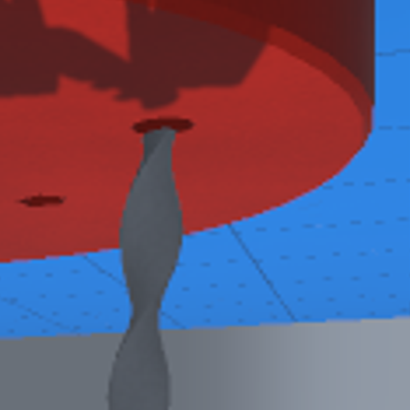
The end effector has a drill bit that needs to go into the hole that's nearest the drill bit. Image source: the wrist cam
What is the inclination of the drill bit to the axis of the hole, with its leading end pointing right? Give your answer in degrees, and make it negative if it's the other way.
5
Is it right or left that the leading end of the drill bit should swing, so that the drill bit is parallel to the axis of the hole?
Left
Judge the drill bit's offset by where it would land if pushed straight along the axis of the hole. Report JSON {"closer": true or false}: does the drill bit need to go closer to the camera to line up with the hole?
{"closer": false}
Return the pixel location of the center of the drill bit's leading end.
[158, 136]
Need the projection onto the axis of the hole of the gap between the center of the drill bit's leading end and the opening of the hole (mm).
3 mm
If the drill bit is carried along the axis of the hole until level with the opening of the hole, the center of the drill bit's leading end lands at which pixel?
[158, 103]
